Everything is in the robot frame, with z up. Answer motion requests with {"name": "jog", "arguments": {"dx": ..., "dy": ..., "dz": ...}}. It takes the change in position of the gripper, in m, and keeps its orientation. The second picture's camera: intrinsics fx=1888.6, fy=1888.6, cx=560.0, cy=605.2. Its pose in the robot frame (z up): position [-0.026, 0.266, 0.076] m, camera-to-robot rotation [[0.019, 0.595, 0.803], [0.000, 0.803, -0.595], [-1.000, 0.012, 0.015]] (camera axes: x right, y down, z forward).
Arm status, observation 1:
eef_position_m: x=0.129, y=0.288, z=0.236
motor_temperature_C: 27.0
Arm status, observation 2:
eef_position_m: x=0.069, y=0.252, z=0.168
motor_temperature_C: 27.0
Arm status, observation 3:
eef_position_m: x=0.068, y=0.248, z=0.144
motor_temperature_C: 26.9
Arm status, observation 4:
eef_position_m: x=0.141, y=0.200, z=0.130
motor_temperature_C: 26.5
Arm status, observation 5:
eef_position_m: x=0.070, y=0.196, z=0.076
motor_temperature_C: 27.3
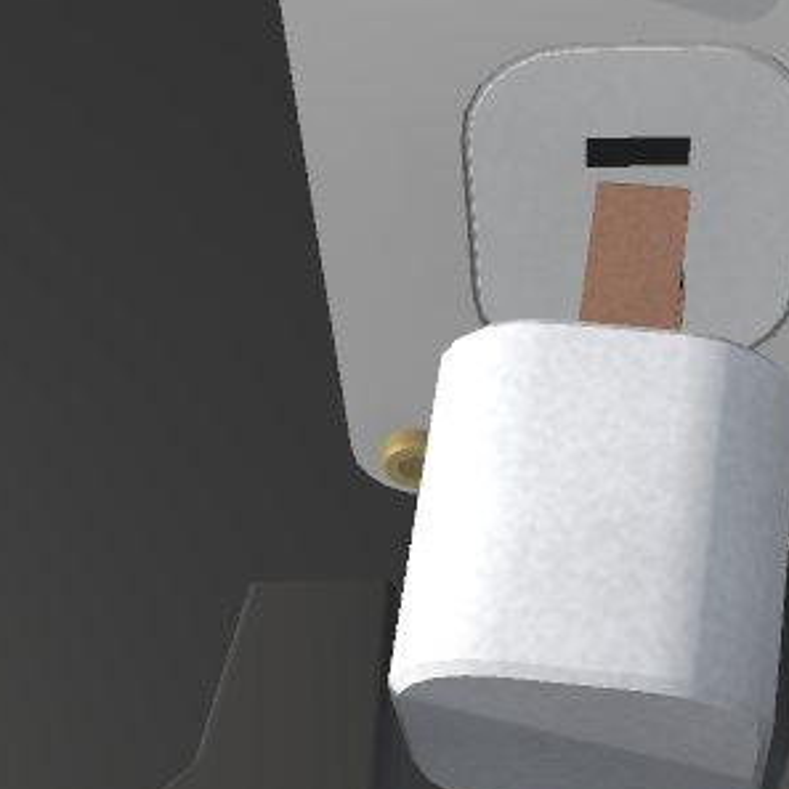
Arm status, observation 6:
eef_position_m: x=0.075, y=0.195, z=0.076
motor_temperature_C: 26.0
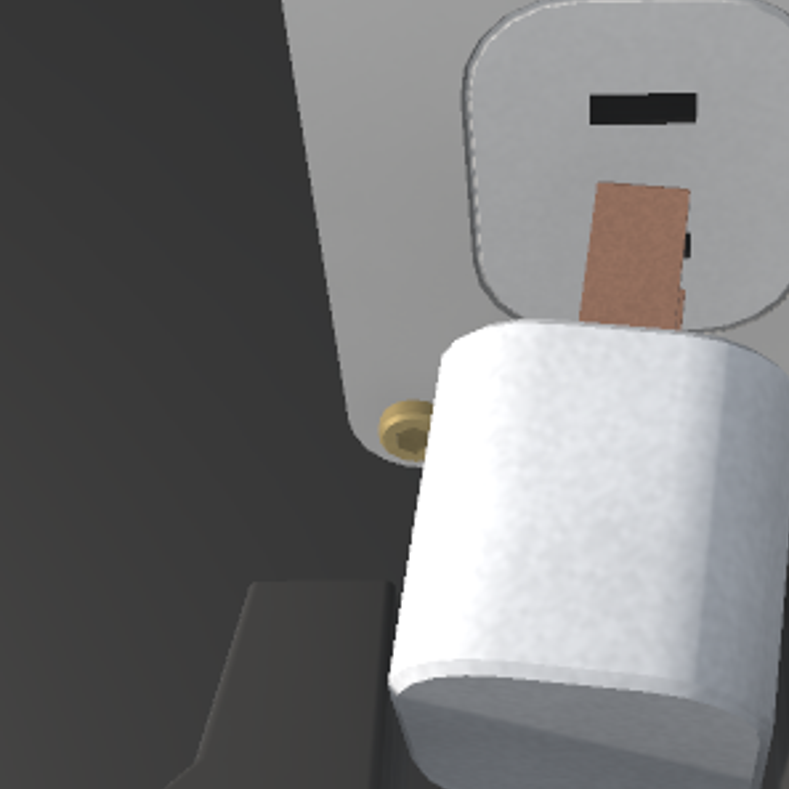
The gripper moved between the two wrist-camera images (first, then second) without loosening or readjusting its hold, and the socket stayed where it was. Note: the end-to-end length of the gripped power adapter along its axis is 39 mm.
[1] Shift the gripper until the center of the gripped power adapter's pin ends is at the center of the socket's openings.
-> {"name": "jog", "arguments": {"dx": -0.001, "dy": -0.005, "dz": 0.000}}
